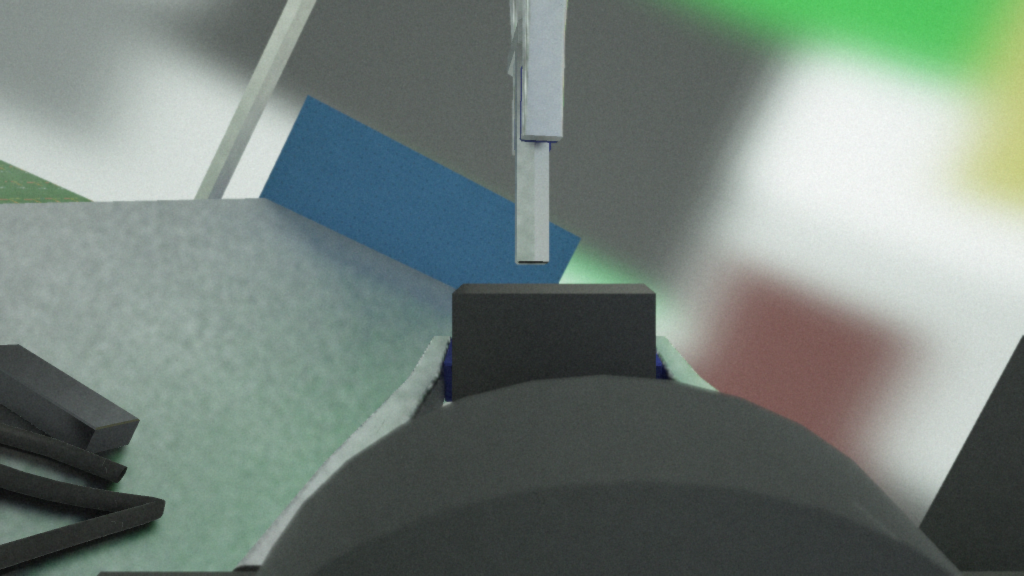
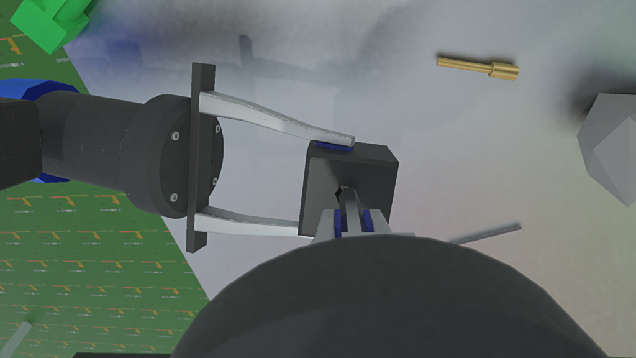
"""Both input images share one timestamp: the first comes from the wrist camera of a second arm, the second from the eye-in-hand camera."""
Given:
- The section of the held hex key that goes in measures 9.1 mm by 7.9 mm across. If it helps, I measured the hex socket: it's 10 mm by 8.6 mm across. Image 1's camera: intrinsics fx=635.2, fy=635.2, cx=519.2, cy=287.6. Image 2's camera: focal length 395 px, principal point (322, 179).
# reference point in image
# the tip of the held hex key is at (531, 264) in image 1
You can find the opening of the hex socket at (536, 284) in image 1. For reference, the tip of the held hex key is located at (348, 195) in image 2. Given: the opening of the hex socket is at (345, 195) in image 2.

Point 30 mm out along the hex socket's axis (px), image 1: (536, 162)
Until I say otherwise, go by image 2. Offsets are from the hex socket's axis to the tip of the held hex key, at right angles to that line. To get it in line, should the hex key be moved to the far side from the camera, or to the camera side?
To the far side from the camera, 0.9 mm.
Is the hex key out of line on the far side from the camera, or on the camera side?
On the camera side, 0.9 mm.
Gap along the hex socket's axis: 5.0 mm
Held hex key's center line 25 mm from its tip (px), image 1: (531, 163)
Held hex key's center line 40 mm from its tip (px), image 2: (352, 228)
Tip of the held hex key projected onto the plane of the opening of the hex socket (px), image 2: (348, 192)
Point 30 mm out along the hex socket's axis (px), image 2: (348, 216)
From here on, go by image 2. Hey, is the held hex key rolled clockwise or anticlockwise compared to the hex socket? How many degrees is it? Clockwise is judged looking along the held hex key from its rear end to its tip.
Anticlockwise, 7 degrees
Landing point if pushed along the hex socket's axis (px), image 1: (531, 284)
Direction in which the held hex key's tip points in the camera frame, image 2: [0.02, -0.26, 0.97]
